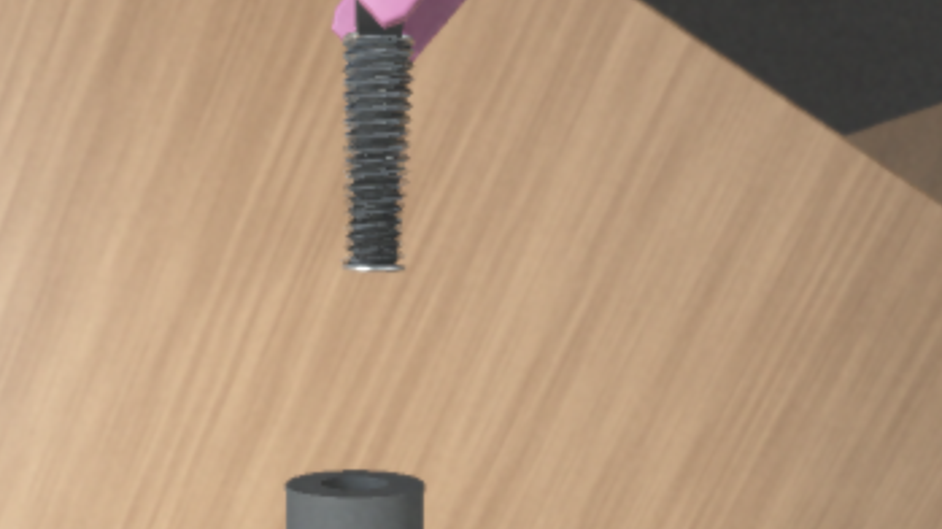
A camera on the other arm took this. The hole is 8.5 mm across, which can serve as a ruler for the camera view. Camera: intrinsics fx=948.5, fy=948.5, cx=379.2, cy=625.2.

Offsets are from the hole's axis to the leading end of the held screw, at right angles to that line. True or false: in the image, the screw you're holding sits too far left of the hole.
False
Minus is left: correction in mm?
-2 mm
